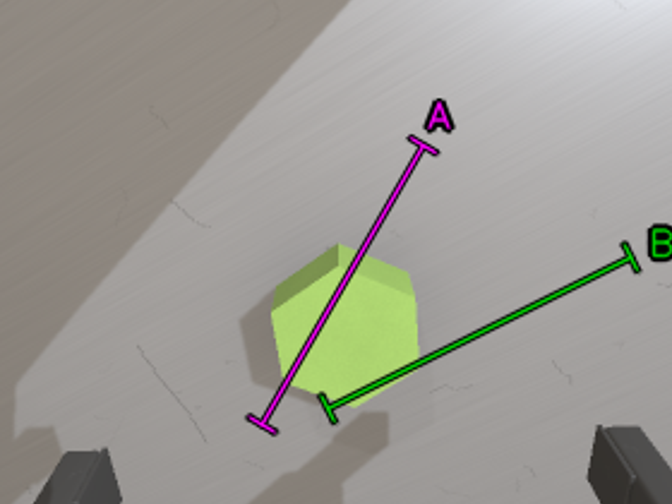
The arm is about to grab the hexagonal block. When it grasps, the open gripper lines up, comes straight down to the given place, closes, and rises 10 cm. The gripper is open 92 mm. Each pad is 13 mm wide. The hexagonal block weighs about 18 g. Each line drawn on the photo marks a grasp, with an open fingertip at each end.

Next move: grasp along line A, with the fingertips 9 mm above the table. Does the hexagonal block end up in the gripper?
Yes.
